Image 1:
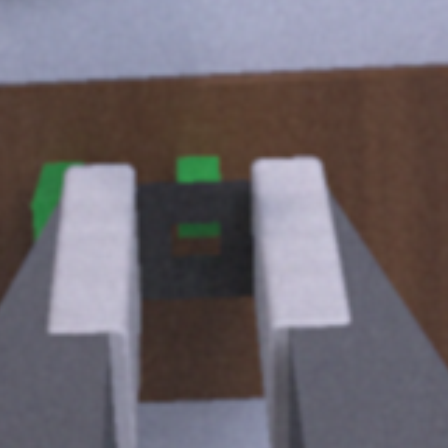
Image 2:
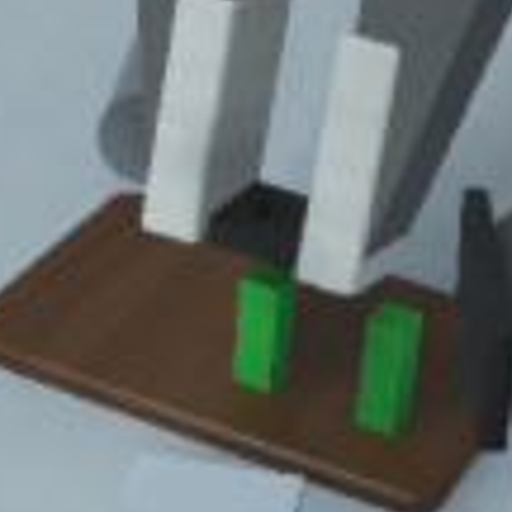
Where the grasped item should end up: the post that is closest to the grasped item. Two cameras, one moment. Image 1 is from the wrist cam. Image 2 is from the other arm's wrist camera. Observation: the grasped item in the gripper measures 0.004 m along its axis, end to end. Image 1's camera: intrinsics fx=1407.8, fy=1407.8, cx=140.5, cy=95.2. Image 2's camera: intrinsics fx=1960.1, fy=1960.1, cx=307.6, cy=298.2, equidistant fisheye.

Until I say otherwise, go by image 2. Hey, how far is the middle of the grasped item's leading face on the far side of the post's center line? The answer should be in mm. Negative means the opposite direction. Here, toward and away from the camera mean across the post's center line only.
0
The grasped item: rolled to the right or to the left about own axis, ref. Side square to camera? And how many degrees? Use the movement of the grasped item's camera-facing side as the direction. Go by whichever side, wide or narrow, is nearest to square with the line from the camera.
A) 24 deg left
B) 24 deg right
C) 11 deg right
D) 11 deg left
A
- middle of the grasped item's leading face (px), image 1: (195, 233)
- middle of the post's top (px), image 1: (200, 216)
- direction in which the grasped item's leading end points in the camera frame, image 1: [0.03, -0.33, 0.94]
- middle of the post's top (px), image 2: (268, 274)
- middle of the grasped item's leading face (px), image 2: (276, 238)
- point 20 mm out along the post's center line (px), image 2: (277, 159)
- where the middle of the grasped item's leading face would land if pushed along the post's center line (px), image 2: (273, 276)
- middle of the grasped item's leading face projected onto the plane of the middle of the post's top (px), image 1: (194, 217)
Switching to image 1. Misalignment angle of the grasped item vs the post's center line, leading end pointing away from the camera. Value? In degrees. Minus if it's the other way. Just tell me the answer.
-5
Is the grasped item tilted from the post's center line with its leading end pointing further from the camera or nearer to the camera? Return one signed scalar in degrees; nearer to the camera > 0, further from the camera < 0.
5
